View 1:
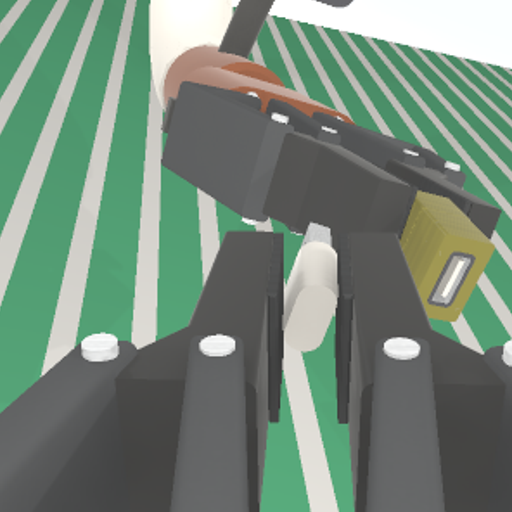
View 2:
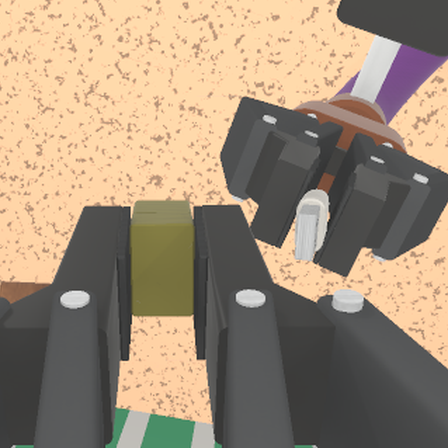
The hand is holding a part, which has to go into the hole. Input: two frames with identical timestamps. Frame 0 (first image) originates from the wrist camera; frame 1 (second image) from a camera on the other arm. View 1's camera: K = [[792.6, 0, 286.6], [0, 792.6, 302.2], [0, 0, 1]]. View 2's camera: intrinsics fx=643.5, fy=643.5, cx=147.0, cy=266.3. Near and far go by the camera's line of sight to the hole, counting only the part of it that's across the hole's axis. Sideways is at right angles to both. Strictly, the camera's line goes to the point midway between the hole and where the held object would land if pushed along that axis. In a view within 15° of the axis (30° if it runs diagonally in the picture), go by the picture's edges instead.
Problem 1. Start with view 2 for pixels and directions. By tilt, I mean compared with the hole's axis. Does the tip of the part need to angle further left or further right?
Further right
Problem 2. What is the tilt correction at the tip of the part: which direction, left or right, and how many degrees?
Right, 16°
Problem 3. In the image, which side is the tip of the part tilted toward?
Left
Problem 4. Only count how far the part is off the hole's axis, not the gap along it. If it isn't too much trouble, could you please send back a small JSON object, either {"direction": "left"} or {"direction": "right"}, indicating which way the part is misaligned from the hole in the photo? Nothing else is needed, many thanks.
{"direction": "right"}
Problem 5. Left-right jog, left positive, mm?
33.5 mm
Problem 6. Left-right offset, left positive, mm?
-33.5 mm
